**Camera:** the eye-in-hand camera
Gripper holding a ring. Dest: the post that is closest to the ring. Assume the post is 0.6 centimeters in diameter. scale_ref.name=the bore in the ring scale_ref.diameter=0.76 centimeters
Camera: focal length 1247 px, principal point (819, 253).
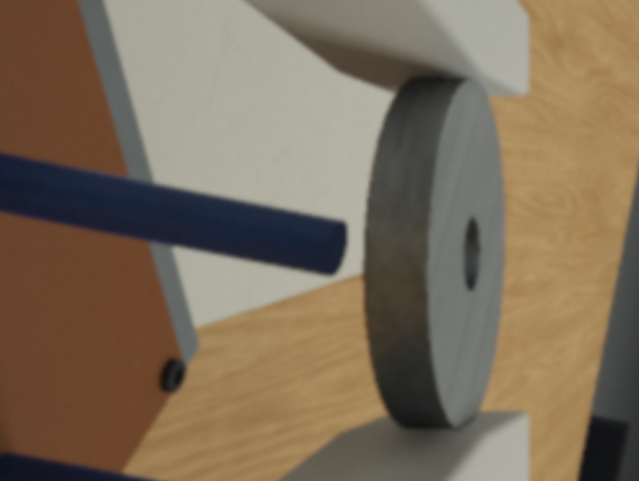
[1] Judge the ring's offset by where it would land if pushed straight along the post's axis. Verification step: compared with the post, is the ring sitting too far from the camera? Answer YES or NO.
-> NO
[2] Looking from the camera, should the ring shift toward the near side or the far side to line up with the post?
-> Far side
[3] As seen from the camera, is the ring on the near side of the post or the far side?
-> near
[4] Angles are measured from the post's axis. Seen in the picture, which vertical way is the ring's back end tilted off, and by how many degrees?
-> Up, 10°
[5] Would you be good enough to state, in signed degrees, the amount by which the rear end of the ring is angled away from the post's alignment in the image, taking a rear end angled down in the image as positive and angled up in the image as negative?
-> -10°
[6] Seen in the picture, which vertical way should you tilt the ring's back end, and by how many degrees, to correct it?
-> Down, 10°
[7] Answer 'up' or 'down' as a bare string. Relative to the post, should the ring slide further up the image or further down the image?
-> down
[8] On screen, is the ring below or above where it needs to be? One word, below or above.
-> above
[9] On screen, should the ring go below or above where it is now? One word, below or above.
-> below
